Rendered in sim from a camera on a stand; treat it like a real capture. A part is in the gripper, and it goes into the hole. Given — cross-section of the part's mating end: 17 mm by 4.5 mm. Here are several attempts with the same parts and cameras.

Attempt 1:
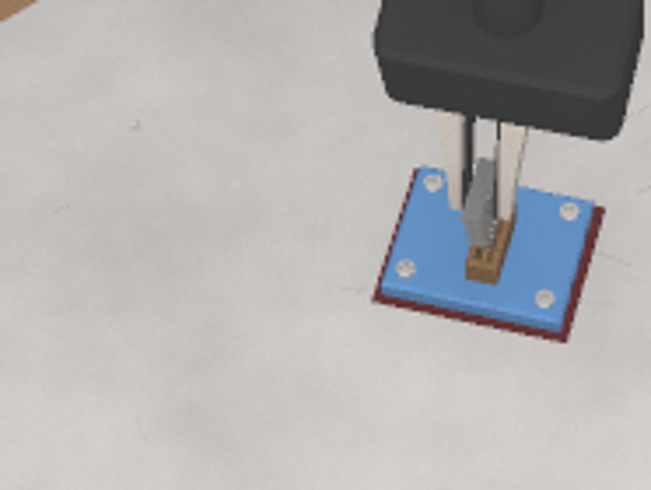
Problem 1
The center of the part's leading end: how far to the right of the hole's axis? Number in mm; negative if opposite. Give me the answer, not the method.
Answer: -1.1

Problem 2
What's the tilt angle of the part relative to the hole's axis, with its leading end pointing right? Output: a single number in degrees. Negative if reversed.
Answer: +5

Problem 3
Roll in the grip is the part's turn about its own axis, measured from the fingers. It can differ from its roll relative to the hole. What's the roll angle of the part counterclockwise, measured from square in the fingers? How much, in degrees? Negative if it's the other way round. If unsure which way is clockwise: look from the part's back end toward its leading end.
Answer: 0

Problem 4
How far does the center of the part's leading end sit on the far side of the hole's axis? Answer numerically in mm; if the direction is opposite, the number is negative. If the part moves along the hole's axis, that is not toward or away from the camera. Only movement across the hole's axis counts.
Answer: -2.3
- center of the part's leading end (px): (485, 218)

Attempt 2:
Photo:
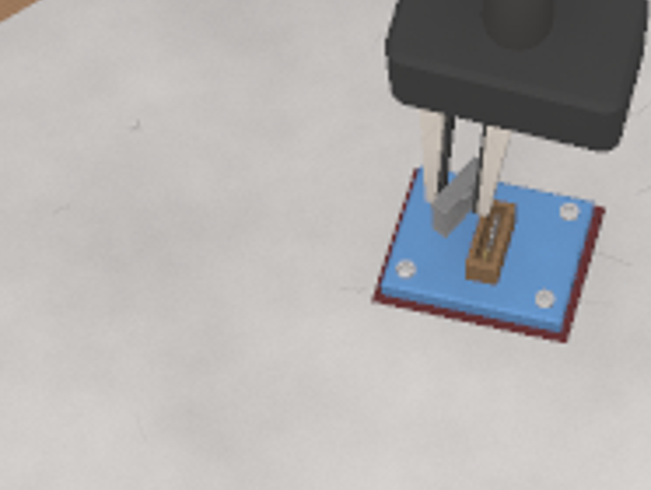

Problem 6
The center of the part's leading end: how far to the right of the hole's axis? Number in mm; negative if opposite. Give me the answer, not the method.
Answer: -7.8

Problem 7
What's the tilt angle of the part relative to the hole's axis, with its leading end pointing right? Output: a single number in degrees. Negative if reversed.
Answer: -3

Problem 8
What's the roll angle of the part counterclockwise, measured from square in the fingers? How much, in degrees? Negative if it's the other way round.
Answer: -23

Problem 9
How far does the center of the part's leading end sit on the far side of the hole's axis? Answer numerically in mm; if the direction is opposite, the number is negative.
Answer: +5.8
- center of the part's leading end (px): (459, 212)

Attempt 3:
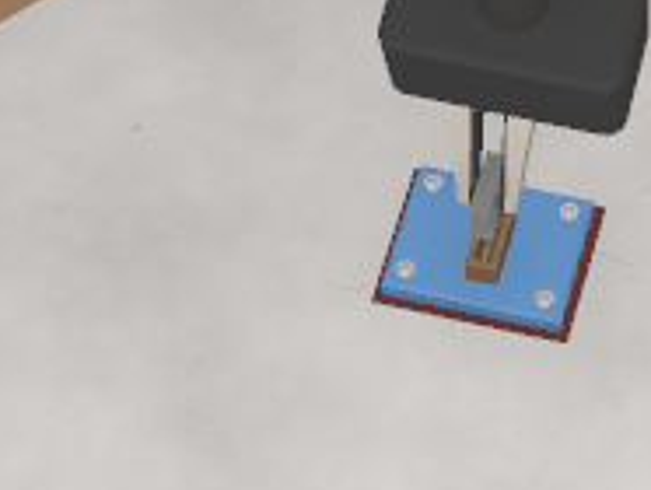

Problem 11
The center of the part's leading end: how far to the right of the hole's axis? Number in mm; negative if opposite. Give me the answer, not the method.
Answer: 0.0

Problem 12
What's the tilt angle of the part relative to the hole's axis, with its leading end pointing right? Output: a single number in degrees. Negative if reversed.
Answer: 0

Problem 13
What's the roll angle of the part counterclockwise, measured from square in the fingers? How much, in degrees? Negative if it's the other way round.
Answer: 0

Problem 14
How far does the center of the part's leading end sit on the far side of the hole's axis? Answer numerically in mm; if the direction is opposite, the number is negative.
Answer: 0.0
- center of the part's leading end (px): (489, 211)

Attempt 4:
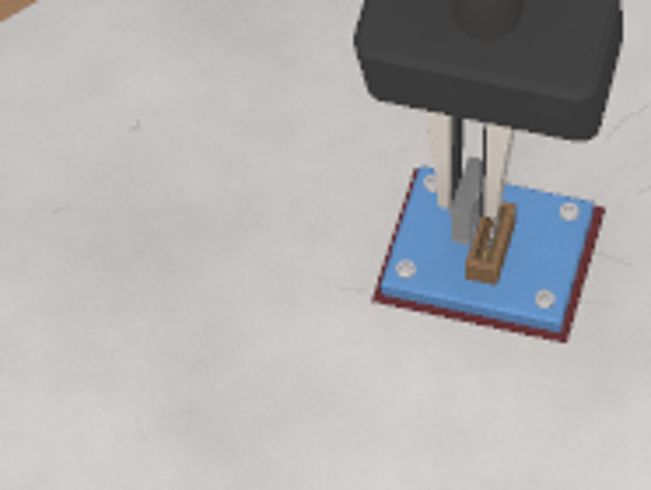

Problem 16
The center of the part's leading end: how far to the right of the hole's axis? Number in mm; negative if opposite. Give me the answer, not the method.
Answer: -5.3

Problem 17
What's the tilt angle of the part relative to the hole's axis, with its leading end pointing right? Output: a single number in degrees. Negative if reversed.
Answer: -2

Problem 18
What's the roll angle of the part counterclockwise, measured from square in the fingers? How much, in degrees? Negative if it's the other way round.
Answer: 0

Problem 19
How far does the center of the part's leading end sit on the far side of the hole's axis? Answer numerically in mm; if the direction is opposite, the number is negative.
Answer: +1.0
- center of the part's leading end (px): (469, 218)

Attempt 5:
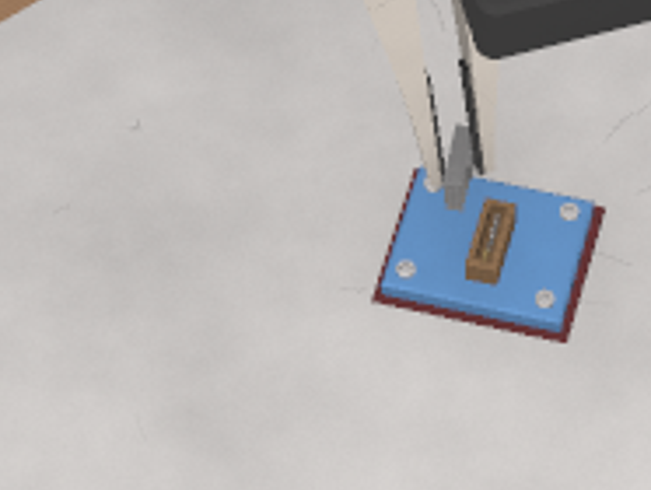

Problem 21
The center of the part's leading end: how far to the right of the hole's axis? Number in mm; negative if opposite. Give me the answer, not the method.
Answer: -6.9

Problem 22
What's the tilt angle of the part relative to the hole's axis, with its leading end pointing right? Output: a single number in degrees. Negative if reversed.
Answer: 0

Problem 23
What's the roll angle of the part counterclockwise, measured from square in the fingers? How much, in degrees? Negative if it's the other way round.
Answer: -27

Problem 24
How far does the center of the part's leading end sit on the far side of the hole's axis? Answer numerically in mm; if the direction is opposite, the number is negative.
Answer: +14.4
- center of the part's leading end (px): (460, 183)

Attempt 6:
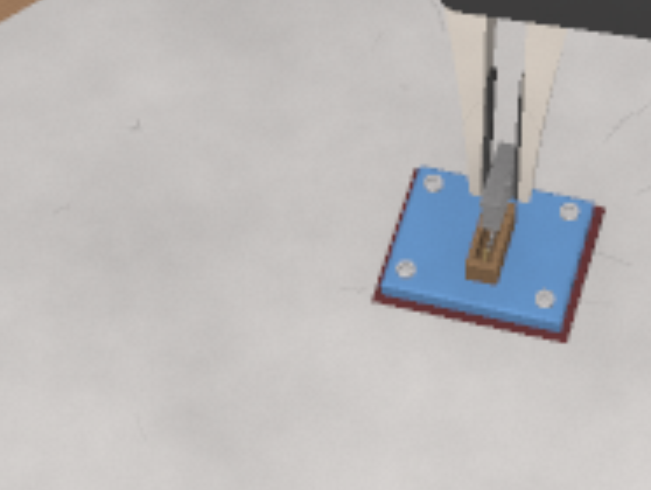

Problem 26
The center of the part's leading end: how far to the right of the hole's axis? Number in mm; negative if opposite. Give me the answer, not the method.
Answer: +2.6

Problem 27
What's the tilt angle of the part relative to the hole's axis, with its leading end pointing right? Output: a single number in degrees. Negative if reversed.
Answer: -2

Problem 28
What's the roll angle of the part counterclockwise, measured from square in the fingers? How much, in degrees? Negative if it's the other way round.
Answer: -5

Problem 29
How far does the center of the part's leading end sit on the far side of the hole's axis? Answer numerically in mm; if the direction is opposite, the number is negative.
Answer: -1.1
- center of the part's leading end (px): (499, 202)

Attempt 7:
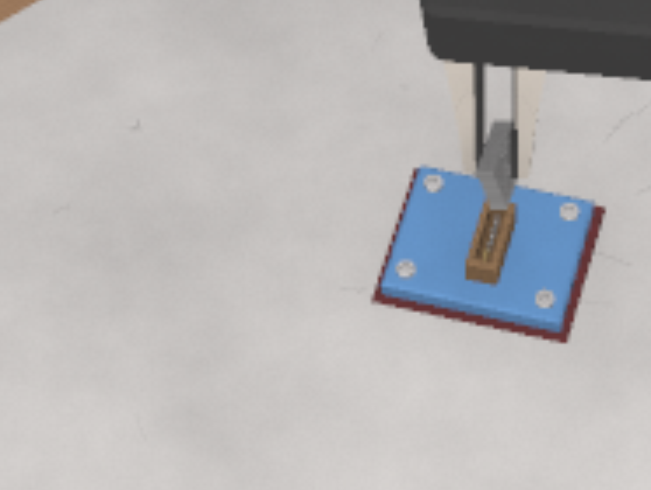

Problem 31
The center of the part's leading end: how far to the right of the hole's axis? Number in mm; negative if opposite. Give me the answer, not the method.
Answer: +5.1

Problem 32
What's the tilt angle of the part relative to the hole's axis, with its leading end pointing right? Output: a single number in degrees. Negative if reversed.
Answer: +13

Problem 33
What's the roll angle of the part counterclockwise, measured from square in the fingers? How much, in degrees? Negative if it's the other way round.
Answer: -8

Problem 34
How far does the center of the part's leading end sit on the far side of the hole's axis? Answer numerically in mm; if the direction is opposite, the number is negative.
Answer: +2.5
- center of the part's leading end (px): (507, 185)
